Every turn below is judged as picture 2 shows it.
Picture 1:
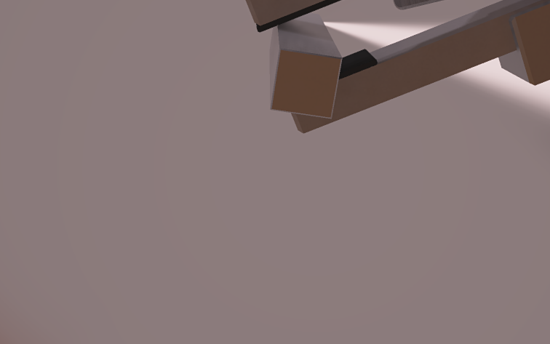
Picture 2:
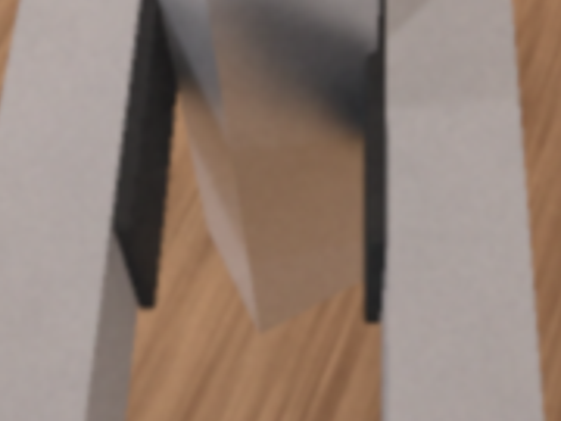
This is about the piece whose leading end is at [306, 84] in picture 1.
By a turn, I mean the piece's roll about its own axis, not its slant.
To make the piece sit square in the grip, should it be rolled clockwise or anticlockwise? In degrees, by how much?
Clockwise, 30.2°
